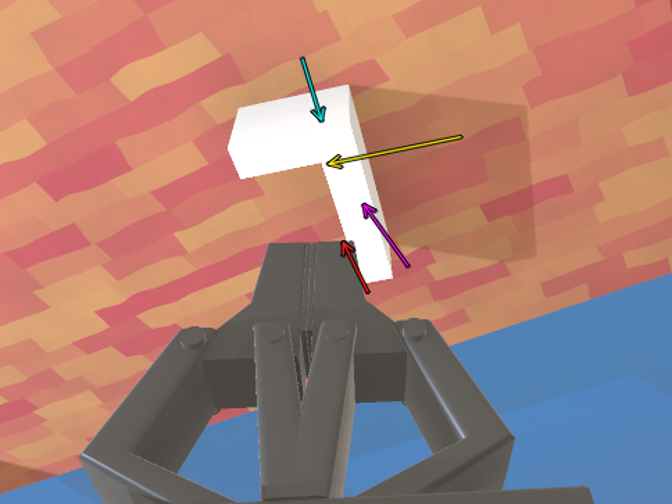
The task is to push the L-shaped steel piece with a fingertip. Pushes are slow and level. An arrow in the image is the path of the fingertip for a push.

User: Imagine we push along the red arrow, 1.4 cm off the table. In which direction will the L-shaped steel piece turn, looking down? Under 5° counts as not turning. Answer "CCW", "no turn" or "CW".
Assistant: no turn
